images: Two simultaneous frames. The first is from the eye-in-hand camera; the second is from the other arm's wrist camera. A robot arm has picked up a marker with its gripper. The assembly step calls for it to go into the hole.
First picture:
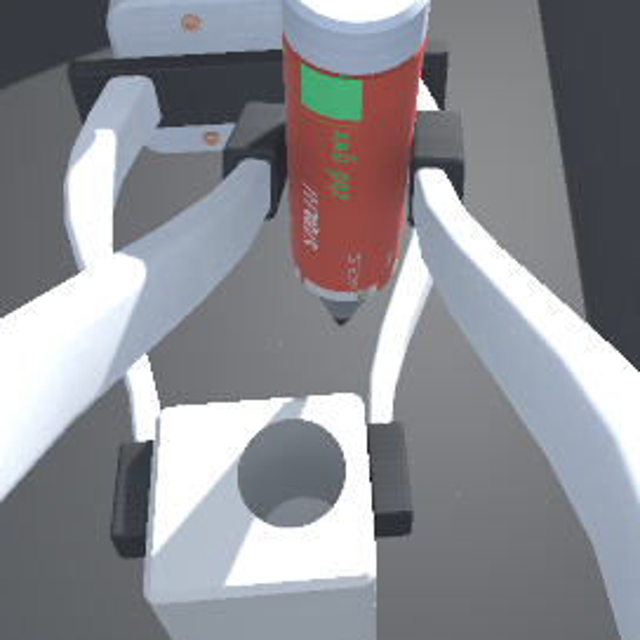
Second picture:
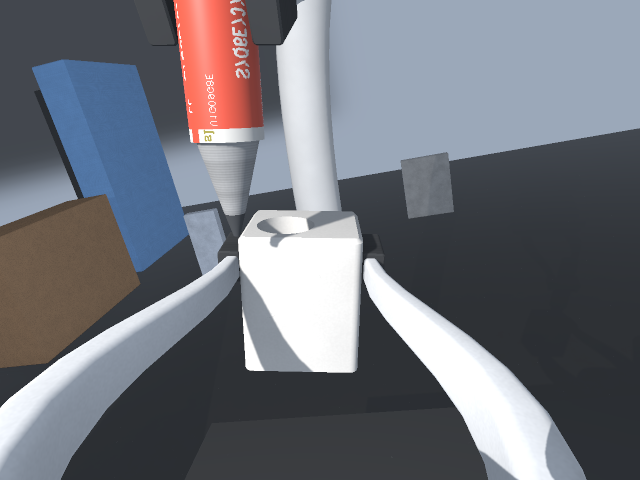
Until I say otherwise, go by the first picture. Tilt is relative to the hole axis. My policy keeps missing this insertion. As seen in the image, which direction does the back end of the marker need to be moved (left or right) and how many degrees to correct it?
Left, 2 degrees

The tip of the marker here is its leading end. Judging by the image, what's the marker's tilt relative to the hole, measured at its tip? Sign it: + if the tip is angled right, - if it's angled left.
-2°

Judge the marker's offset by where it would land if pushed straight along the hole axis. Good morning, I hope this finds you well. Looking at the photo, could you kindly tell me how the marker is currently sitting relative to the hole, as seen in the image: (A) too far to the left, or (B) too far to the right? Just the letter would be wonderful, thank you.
B

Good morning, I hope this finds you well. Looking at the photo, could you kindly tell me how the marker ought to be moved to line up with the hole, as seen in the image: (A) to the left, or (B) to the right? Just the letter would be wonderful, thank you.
A
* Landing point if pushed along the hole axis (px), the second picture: (238, 252)
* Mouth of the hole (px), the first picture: (291, 471)
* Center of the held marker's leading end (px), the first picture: (341, 321)

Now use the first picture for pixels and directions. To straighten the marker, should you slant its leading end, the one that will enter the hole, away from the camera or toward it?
toward

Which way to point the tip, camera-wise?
Toward the camera.
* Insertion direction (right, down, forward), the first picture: [0.00, 0.67, 0.74]
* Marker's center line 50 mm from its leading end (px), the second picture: (219, 40)
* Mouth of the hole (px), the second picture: (285, 224)

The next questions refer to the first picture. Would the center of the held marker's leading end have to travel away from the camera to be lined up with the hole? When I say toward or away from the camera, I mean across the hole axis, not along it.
No

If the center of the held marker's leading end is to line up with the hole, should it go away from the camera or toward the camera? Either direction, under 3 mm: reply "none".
Toward
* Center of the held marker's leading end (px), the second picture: (237, 235)
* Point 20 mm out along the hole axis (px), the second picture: (284, 167)
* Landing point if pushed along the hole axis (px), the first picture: (341, 334)
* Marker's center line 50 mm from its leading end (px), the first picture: (347, 175)

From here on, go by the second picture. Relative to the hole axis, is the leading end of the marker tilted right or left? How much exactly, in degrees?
Right, 2 deg

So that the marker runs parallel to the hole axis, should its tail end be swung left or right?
Right
